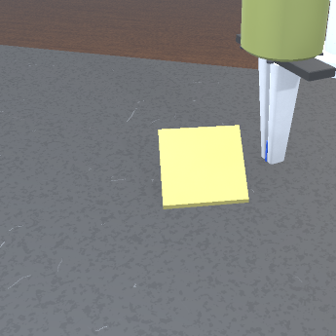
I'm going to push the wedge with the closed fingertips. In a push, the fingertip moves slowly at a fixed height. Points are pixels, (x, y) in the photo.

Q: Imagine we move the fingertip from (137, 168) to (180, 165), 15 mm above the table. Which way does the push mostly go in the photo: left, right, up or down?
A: right

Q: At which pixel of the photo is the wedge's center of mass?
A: (201, 167)

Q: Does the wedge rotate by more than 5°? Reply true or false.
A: false
